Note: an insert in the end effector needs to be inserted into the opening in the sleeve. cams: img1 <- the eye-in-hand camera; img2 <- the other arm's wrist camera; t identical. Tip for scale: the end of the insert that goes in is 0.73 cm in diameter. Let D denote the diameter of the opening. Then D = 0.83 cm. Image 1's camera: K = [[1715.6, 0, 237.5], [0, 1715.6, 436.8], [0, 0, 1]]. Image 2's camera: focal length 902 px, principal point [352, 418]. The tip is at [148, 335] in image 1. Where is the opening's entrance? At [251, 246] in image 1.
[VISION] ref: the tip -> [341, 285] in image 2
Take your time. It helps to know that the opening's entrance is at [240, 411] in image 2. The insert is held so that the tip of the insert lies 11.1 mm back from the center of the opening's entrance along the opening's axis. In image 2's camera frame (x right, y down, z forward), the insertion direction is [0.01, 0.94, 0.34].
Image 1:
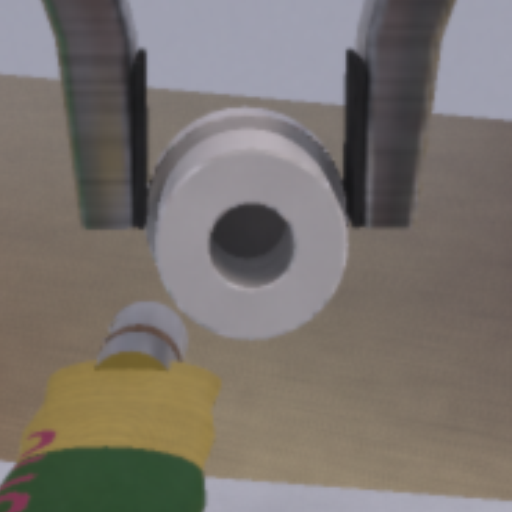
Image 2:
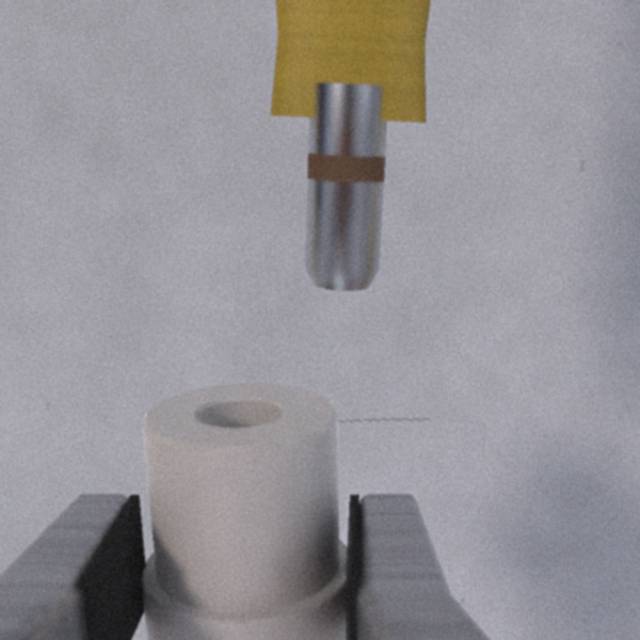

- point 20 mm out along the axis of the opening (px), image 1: [258, 288]
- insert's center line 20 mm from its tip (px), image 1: [129, 398]
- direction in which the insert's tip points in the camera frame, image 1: [0.03, -0.31, 0.95]
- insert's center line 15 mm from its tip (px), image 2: [347, 126]
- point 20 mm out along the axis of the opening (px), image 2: [229, 201]
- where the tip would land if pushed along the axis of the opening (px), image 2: [342, 391]
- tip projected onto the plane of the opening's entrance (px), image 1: [152, 309]

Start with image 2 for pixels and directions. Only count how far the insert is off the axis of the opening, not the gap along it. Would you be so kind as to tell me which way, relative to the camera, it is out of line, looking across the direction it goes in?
Away from the camera

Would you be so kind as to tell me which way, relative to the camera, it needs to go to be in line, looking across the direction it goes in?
Toward the camera

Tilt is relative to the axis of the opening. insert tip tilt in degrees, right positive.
-3

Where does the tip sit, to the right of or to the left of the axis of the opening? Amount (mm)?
10.3 mm right

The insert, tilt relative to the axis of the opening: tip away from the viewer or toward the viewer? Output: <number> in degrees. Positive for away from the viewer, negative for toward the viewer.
-1

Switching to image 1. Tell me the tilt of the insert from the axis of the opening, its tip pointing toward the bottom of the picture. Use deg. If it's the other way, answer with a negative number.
-1

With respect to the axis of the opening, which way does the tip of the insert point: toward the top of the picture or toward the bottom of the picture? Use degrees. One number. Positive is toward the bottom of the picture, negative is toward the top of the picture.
-1

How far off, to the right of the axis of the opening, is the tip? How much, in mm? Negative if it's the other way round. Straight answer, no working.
-9.8

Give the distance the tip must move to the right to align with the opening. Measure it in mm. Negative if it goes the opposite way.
+9.8
